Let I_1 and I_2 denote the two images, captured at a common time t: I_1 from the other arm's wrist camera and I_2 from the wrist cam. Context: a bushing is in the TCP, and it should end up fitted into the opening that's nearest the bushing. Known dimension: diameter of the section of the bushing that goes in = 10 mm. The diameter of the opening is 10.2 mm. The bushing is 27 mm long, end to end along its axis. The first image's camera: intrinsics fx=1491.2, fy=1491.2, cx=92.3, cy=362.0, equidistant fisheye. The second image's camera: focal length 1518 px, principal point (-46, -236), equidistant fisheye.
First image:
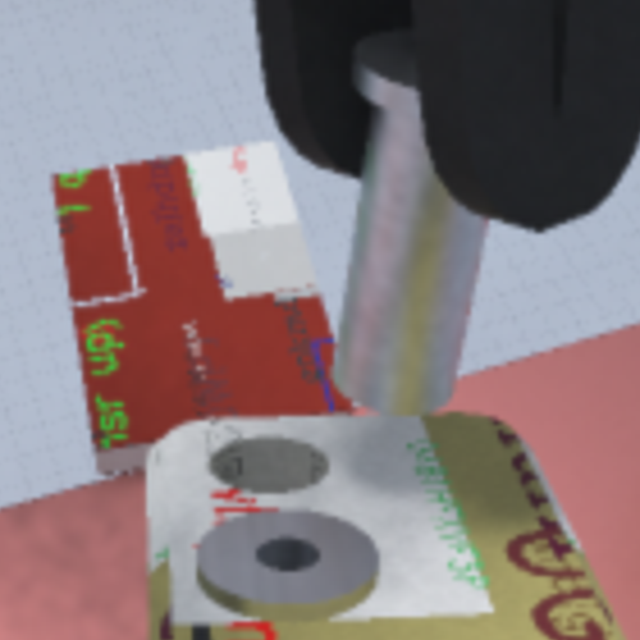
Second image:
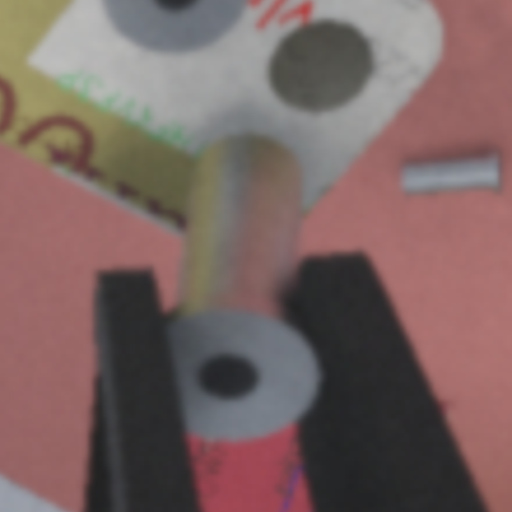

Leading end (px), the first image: (392, 380)
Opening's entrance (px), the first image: (269, 464)
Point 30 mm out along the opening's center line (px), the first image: (271, 115)
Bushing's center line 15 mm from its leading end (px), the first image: (422, 213)
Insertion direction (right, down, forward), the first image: [0.04, 0.91, 0.40]
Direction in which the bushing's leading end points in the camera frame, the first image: [-0.05, 0.84, 0.54]
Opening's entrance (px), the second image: (321, 67)
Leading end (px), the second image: (247, 179)
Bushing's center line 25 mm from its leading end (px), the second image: (230, 358)
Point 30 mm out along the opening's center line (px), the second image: (387, 261)
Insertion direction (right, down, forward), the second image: [0.04, -0.33, 0.94]
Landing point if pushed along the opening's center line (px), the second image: (236, 127)
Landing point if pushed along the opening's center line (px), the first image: (387, 477)

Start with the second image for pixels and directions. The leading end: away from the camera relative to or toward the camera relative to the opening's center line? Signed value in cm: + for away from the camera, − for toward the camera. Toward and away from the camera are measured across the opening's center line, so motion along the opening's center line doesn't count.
0.38

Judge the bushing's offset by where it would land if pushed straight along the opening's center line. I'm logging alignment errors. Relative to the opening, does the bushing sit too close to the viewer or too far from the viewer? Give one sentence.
It sits too far from the viewer.

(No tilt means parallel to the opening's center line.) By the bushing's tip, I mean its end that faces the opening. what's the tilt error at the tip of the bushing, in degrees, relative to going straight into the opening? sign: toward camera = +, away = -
-4°

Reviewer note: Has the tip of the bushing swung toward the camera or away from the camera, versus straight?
The tip has swung 4° away from the camera.

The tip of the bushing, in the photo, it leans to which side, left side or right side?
right

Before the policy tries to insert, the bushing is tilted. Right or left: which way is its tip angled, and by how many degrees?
Right, 10 degrees
